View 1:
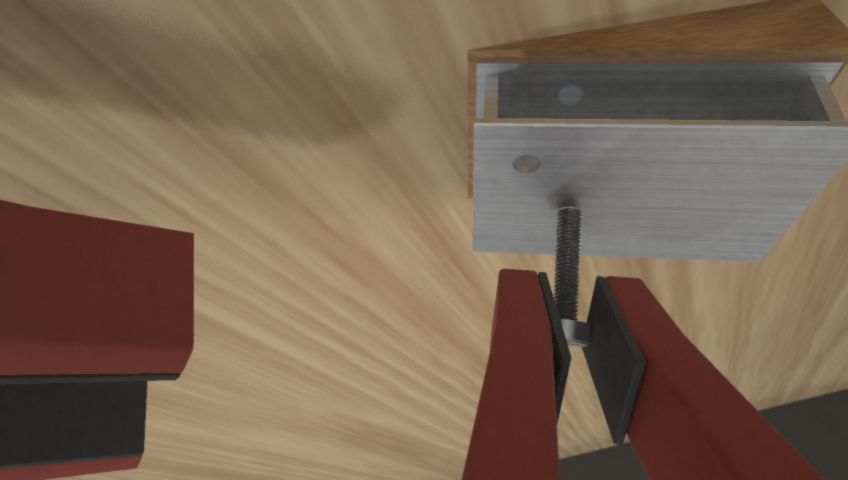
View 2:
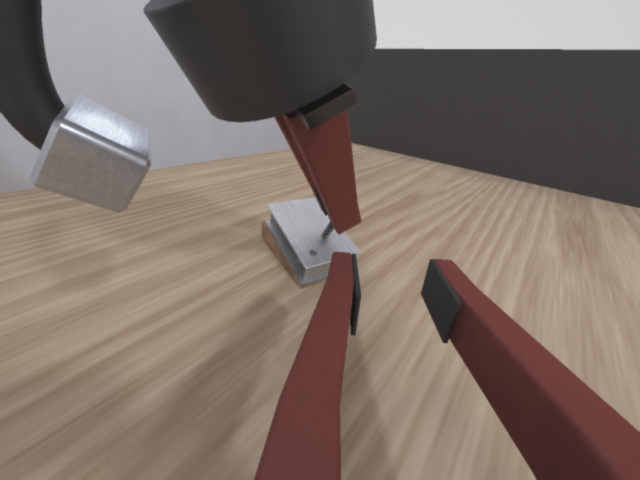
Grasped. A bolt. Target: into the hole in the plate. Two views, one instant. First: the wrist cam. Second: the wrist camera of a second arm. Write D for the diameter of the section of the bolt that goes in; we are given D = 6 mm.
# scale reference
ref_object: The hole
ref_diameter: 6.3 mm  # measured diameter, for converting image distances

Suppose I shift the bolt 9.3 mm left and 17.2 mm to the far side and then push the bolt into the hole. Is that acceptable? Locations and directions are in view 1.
No. That move goes the wrong way. Tilt the bolt's rear end 6 deg right and 17 deg to the near side, pivoting on its tip. Shift the bolt 9.3 mm left and 17.2 mm to the near side. Then push it straight in.
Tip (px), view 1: (569, 210)
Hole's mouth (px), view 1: (526, 164)
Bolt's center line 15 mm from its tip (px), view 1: (567, 270)
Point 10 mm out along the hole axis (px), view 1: (527, 199)
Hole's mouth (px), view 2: (313, 252)
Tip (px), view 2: (323, 237)
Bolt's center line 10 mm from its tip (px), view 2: (329, 228)
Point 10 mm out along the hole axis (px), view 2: (315, 243)
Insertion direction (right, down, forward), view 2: [-0.20, 0.72, 0.66]
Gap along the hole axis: 1.0 mm
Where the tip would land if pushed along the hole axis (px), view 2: (323, 238)
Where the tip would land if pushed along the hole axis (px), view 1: (569, 207)

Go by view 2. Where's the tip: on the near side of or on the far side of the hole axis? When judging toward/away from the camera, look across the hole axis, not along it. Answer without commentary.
Far side

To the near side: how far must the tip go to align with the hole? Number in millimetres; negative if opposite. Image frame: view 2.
19.1

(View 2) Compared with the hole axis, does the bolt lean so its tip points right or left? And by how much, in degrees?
16 deg left

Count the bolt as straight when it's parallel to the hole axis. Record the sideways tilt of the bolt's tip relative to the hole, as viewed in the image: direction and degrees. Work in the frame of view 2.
Left, 16°
